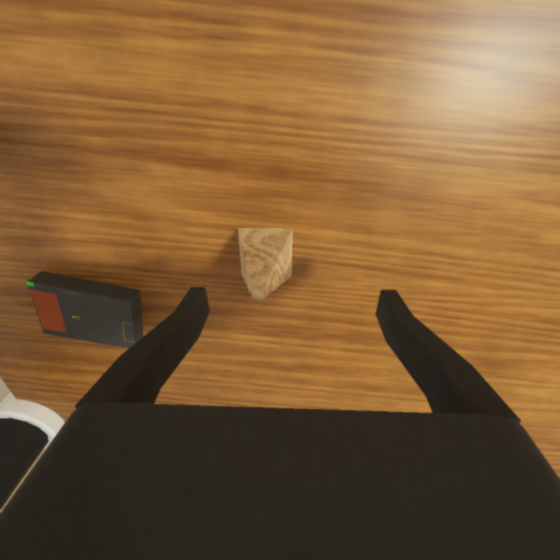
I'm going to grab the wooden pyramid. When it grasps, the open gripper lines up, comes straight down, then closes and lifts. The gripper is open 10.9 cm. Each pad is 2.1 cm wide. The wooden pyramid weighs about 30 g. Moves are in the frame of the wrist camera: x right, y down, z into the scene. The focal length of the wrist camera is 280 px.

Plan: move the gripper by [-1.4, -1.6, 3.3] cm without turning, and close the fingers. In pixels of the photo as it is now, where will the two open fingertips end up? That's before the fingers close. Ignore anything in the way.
[201, 276] and [344, 278]

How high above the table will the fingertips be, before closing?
3.5 cm

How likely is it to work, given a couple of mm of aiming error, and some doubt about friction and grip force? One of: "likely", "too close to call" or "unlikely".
likely

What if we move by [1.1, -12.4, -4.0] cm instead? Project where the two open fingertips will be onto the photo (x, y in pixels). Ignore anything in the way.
[209, 61] and [429, 56]
